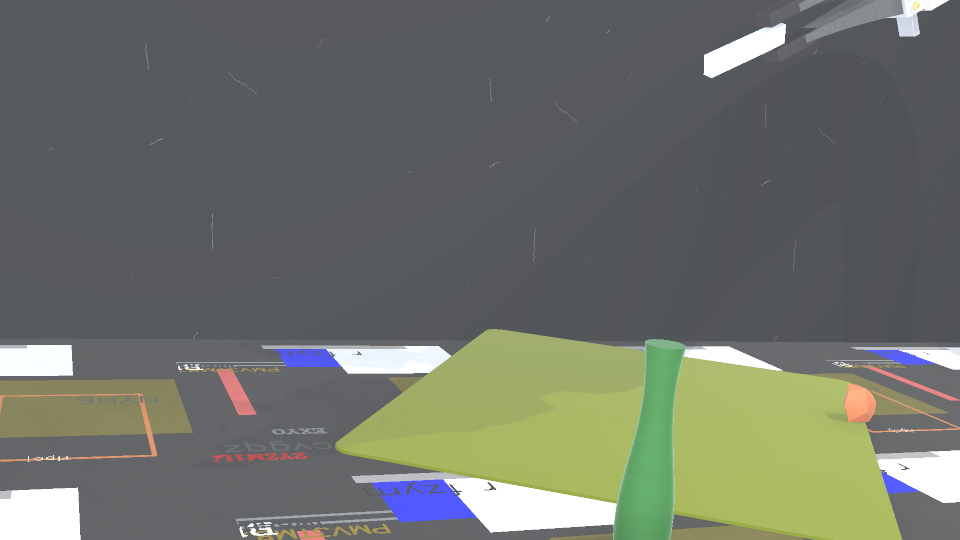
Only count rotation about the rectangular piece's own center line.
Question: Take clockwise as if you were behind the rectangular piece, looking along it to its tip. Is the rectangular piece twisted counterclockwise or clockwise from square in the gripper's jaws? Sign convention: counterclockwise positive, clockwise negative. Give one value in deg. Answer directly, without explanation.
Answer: 18
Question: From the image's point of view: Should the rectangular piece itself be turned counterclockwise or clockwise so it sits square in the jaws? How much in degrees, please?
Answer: Counterclockwise, 18°
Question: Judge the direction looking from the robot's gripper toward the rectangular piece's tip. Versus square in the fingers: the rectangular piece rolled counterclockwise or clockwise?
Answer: Counterclockwise
